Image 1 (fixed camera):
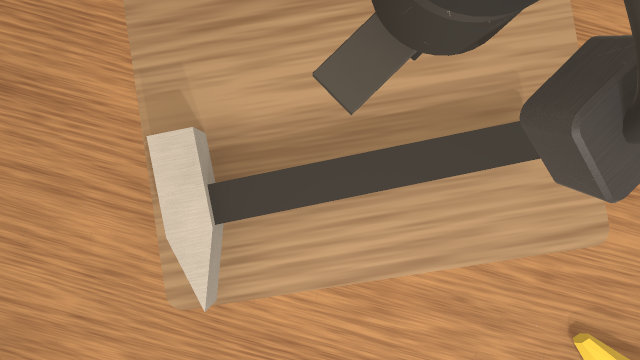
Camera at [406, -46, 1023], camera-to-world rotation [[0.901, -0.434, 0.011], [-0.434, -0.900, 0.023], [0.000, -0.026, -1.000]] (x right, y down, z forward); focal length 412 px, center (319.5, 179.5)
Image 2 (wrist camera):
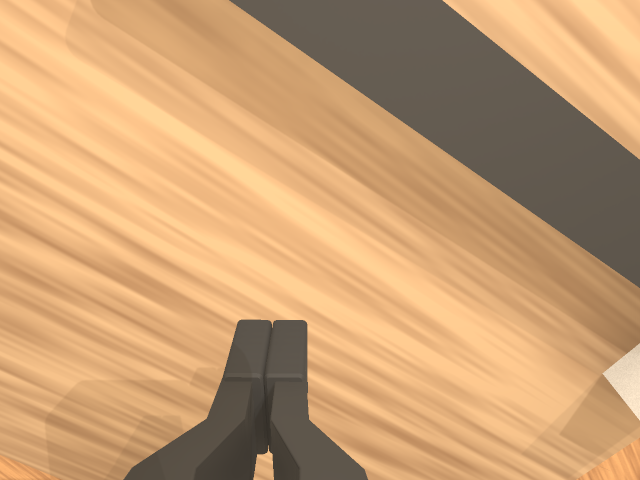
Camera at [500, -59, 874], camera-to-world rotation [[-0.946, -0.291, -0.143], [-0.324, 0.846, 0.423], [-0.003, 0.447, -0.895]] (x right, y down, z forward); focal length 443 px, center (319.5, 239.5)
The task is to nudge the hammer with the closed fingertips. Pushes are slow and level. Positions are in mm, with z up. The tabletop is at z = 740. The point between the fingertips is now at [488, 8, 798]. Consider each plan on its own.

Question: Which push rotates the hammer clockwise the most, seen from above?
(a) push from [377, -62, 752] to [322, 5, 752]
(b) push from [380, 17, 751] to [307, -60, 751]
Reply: (b)
